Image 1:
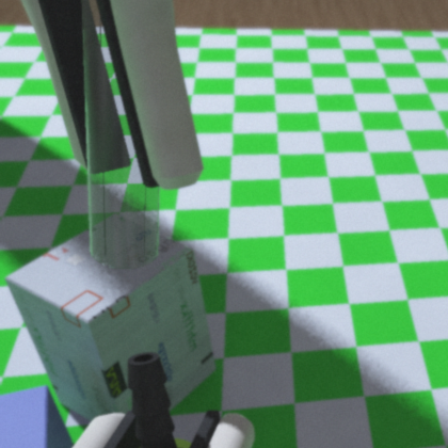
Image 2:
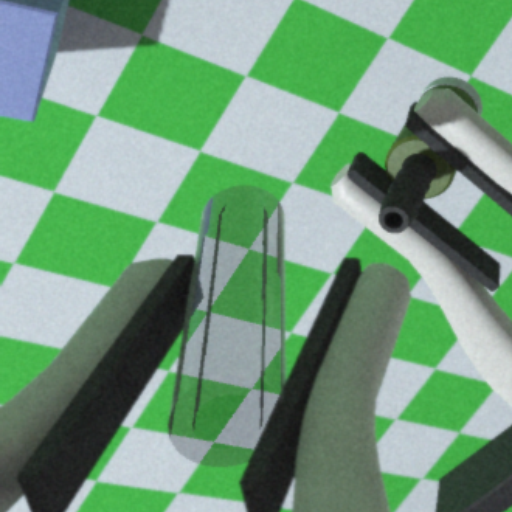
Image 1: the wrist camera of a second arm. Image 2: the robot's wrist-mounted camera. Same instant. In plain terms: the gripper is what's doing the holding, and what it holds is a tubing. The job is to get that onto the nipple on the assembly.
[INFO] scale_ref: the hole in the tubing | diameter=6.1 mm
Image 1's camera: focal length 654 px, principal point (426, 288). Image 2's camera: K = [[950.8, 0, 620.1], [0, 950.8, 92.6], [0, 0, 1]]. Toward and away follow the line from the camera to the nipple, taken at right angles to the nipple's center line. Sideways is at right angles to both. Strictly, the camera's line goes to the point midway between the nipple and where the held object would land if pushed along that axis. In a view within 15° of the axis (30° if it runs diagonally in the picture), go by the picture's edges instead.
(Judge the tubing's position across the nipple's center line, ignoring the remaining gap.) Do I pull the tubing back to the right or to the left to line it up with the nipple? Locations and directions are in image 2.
right
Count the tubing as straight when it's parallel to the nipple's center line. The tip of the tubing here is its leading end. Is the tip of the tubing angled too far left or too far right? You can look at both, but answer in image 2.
Too far left
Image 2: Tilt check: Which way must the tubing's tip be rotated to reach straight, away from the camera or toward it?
The tip must be rotated 12° toward the camera.
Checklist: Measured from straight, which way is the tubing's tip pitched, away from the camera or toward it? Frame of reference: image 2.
The tip is pitched 12° away from the camera.
